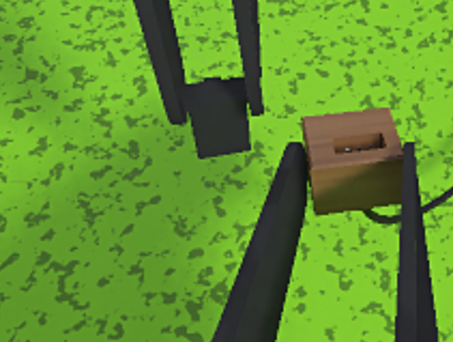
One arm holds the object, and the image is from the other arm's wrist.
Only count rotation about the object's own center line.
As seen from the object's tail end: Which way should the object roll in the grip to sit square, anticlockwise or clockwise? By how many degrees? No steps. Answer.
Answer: Clockwise, 6°
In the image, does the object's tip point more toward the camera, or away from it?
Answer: Away
